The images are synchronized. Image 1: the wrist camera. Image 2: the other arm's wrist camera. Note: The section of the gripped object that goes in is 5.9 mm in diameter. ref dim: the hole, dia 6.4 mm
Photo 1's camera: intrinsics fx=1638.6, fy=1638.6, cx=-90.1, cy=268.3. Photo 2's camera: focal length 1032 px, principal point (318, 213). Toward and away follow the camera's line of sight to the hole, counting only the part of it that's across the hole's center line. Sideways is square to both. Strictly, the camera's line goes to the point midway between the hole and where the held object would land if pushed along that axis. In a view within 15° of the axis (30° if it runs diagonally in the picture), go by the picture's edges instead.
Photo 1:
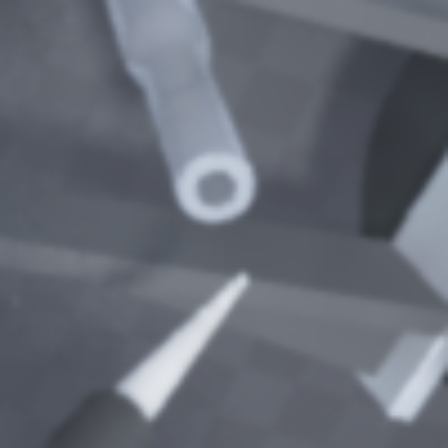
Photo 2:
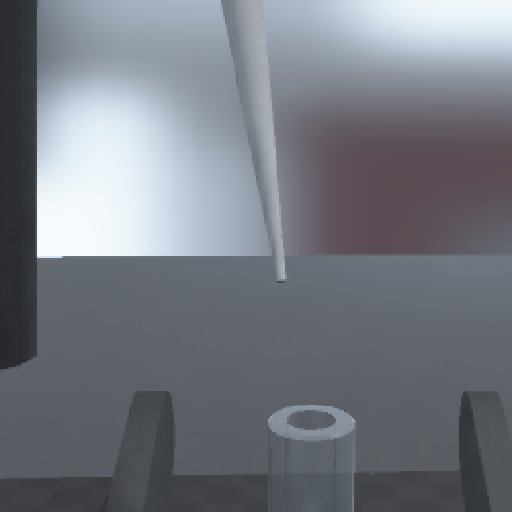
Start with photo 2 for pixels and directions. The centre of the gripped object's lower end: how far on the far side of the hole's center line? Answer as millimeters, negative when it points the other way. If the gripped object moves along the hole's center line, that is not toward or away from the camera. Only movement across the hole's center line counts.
-2.5
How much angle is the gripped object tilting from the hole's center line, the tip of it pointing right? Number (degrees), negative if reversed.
8
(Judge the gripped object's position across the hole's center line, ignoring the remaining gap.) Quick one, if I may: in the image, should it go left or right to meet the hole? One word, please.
right
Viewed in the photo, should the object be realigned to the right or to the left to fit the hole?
Right
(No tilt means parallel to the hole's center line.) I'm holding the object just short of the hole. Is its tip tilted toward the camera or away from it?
Toward the camera.
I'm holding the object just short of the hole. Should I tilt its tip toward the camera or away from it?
Away from the camera.
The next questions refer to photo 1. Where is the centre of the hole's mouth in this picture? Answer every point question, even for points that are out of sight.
(216, 188)
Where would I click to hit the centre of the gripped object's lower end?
(242, 279)
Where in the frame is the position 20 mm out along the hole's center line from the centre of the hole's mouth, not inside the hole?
(240, 255)
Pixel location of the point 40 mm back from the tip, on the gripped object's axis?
(125, 412)
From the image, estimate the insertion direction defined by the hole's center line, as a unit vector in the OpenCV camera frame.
[0.00, -0.50, 0.87]
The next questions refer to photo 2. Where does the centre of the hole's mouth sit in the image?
(311, 419)
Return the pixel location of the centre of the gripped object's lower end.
(281, 281)
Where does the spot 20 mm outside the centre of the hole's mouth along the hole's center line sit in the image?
(312, 268)
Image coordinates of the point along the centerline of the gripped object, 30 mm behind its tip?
(250, 62)
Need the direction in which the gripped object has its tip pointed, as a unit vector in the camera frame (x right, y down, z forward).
[0.15, 0.94, -0.31]
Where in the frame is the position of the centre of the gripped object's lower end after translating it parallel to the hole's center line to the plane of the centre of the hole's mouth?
(281, 427)
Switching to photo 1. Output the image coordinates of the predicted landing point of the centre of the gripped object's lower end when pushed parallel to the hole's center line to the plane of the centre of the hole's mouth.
(220, 215)
